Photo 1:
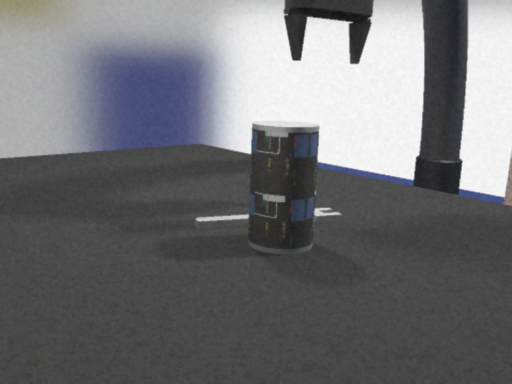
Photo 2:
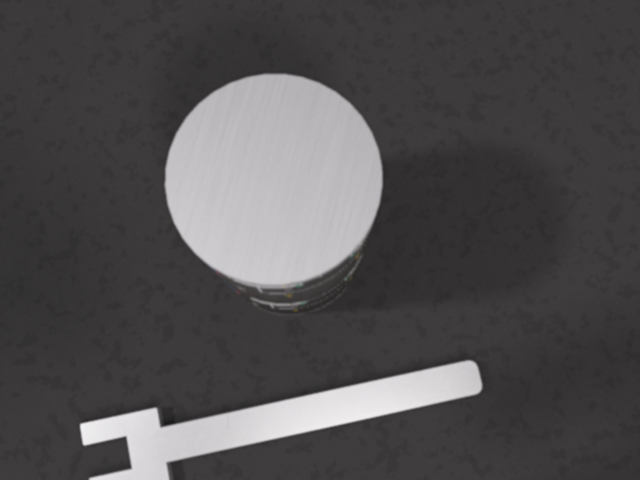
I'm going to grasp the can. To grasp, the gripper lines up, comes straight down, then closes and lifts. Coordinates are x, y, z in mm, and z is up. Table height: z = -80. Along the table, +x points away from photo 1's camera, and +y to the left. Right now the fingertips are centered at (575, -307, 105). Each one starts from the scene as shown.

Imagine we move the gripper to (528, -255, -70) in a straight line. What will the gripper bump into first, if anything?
The can

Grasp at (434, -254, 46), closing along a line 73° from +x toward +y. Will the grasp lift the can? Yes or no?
No

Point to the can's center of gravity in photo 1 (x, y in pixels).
(282, 185)
